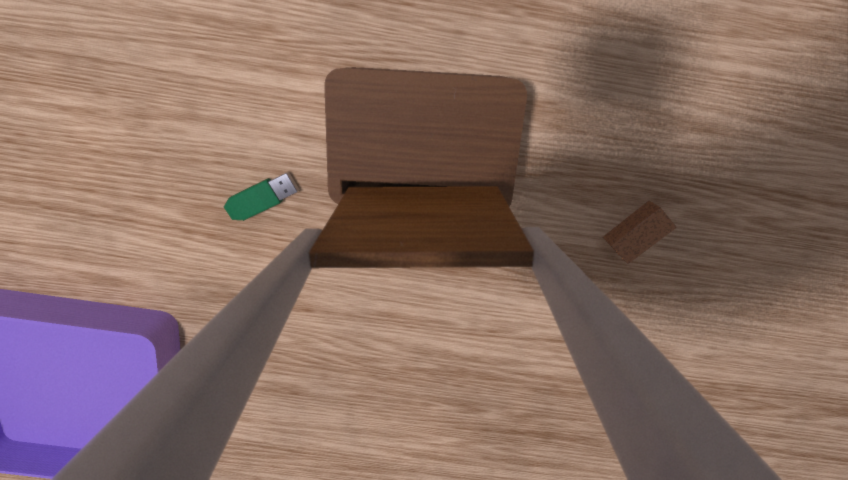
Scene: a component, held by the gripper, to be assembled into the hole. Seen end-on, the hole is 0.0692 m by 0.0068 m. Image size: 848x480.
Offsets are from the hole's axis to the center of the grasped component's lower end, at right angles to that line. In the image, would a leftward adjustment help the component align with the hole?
Yes
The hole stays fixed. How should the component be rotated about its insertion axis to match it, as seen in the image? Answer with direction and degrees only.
clockwise 4 degrees
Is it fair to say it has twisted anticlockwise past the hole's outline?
Yes
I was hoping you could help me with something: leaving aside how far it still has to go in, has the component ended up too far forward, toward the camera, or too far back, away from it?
forward
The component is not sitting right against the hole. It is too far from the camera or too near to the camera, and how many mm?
Too near to the camera, by 4 mm.
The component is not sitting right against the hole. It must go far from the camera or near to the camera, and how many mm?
Far from the camera, by 4 mm.
